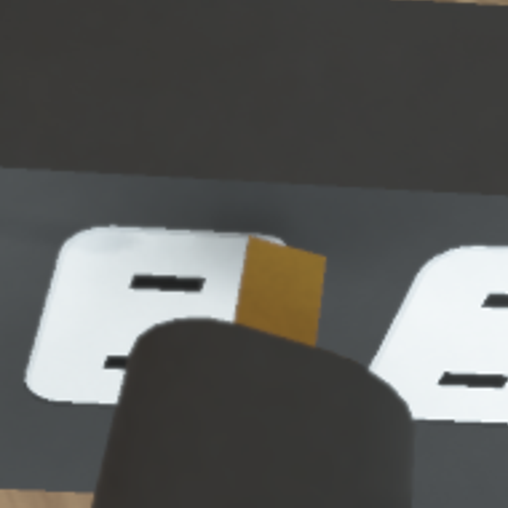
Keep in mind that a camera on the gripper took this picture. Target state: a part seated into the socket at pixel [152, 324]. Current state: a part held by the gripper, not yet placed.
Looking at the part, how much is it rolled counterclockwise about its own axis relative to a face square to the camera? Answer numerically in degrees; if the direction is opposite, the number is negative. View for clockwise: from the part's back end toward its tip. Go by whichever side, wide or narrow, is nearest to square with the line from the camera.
-5
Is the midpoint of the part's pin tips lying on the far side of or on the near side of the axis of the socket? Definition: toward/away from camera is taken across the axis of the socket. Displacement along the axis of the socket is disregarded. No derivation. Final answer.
near side
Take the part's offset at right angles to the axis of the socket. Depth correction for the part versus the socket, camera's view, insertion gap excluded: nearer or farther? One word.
farther
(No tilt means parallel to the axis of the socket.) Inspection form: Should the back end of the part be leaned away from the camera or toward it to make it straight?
The back end should be leaned 8° away from the camera.
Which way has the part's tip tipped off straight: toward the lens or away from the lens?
Away from the lens, by 8°.
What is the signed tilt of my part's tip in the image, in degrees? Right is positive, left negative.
20°
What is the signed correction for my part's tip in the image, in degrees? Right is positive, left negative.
-20°
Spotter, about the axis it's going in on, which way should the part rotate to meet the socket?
Clockwise
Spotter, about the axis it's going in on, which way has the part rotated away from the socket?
Counterclockwise
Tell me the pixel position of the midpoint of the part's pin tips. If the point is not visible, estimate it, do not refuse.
x=272, y=297
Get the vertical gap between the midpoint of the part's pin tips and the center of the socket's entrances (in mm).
8
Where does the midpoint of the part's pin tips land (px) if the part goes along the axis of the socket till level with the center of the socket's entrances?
x=248, y=226
